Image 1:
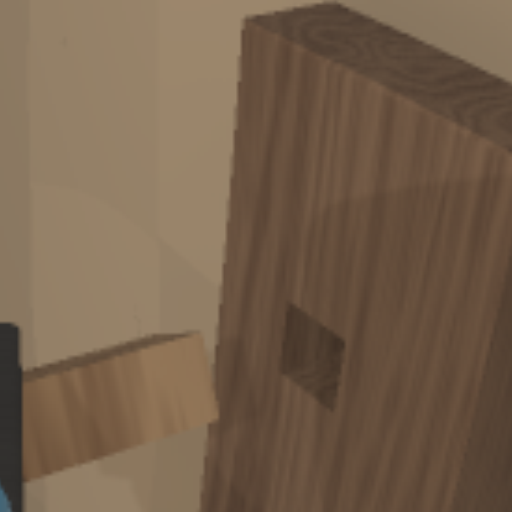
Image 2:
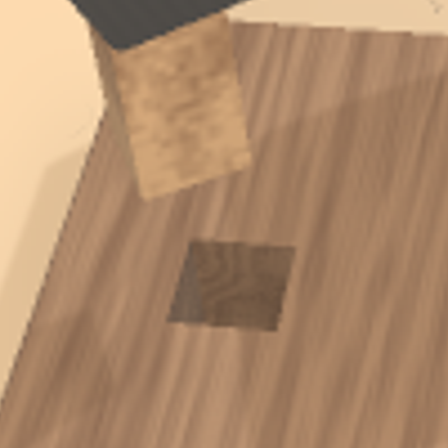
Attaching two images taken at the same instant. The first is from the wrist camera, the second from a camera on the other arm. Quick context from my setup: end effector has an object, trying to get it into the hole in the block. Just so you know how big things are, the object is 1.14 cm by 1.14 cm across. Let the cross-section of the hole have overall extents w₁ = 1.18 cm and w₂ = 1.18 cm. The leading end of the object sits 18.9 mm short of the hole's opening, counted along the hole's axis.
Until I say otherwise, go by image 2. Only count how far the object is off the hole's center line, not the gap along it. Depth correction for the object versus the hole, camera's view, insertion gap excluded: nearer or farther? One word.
nearer
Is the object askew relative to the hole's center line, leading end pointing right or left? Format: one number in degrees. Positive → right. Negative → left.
1
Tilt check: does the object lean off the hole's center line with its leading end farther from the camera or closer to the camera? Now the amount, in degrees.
3 degrees closer
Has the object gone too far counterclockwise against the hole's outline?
Yes
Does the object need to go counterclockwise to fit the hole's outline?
No
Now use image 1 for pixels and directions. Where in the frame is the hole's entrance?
(311, 356)
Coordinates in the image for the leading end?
(186, 375)
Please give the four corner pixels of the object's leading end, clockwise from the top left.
(154, 334), (201, 332), (219, 419), (172, 416)
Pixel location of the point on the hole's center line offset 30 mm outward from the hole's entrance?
(133, 426)
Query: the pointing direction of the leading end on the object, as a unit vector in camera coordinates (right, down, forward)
[0.88, -0.24, 0.41]
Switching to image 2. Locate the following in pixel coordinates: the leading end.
(180, 148)
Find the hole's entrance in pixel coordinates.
(232, 284)
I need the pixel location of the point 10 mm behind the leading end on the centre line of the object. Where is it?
(166, 73)
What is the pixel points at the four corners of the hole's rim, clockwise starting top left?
(190, 238), (297, 247), (276, 331), (166, 322)
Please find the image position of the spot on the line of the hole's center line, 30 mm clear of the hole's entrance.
(200, 82)
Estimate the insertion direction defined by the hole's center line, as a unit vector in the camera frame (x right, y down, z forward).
[0.04, 0.72, 0.69]
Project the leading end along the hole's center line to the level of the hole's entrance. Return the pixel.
(201, 270)
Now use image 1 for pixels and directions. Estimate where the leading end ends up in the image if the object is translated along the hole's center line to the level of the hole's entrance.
(294, 334)
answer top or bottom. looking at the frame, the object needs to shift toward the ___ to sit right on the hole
bottom
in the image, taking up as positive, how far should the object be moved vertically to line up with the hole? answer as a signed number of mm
-4 mm
